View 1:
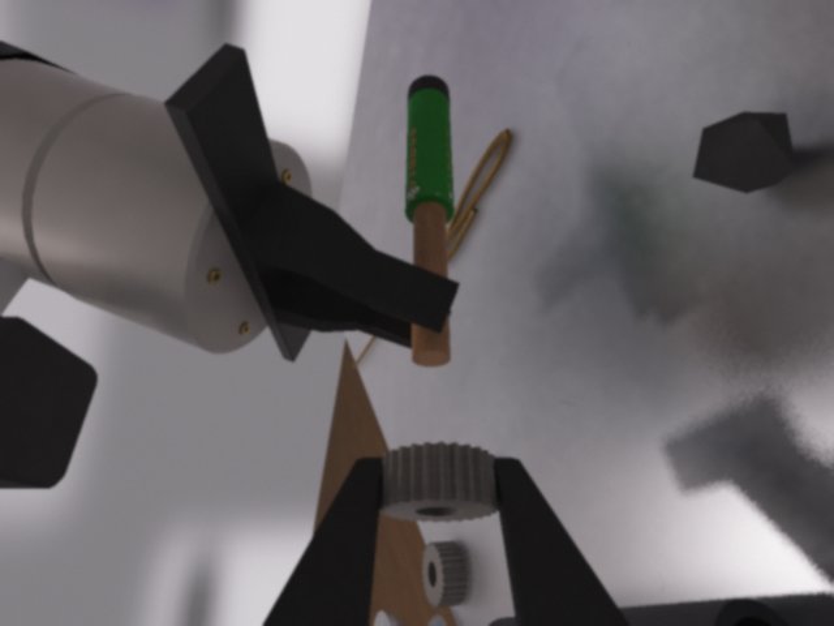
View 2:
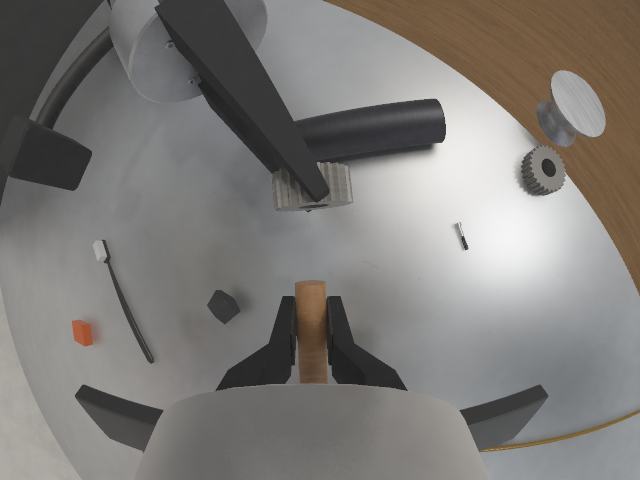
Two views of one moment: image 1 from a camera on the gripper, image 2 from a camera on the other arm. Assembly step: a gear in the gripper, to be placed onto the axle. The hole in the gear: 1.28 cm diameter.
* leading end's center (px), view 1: (437, 459)
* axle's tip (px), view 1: (431, 359)
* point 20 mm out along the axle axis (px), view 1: (431, 420)
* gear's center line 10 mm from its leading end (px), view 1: (438, 495)
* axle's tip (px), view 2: (310, 282)
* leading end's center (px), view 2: (313, 206)
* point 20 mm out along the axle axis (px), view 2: (308, 233)
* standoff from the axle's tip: 30.9 mm
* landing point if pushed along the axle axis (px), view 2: (316, 281)
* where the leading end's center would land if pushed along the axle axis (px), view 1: (436, 362)
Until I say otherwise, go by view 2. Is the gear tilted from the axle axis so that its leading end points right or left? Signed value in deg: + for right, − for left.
4
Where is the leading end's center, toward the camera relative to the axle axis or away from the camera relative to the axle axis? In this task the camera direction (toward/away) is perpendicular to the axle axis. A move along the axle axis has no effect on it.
away
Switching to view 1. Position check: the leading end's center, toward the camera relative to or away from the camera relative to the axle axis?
away
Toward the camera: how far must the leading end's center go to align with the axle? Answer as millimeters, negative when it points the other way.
2.7
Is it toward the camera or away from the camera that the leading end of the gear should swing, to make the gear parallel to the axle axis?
toward
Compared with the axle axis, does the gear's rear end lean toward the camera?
yes
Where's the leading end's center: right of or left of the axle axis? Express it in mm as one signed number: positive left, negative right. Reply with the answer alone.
-1.6
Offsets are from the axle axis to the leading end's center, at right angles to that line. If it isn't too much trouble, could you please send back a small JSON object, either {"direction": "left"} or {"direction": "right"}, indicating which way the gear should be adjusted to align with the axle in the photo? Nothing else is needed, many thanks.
{"direction": "left"}
